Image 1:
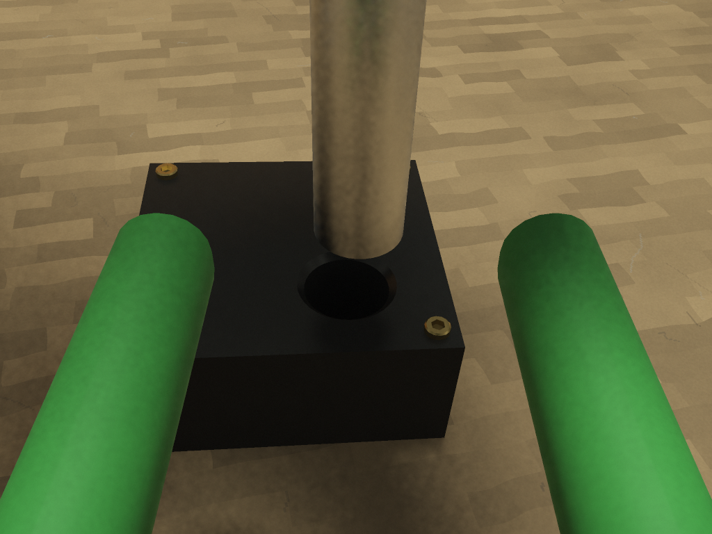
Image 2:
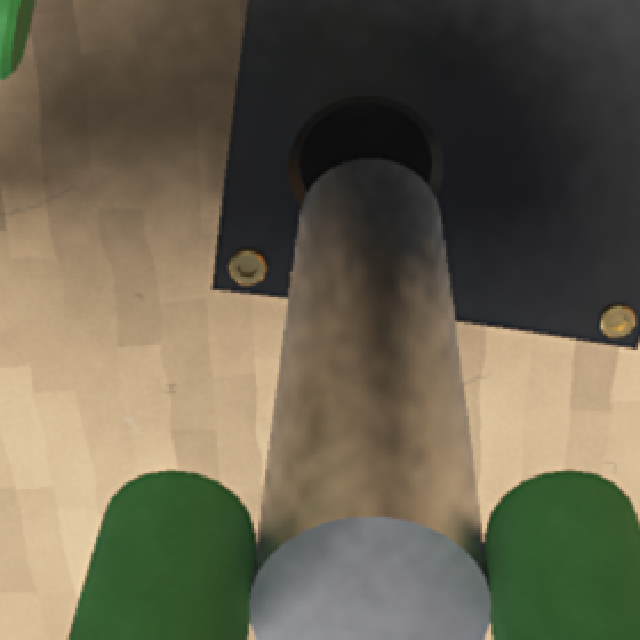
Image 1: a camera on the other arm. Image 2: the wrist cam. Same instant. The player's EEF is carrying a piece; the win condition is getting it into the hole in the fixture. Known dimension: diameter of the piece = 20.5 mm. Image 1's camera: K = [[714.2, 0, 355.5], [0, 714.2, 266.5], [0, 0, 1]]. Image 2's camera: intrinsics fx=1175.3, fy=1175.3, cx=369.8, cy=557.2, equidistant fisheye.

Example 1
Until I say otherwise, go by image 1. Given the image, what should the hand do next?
Tilt the piece's back end 2° away from the camera, pivoting on its tip. Move the piece 2.0 mm left and 0.7 mm towards the camera. Then slide it straight in.
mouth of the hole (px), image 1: (346, 283)
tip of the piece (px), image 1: (358, 227)
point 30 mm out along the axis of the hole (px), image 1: (352, 183)
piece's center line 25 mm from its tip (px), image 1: (362, 136)
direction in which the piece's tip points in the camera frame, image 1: [-0.03, 0.71, 0.71]
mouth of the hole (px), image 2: (366, 168)
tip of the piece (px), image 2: (370, 224)
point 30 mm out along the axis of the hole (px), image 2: (372, 248)
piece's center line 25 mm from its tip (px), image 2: (370, 299)
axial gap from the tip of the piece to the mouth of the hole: 17.2 mm
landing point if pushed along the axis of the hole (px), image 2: (366, 180)
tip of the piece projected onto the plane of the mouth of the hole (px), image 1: (355, 281)
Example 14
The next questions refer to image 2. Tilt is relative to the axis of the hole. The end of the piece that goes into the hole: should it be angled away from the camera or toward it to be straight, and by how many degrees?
Toward the camera, 2°
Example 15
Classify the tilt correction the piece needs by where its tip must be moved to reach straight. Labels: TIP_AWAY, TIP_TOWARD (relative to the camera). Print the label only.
TIP_TOWARD
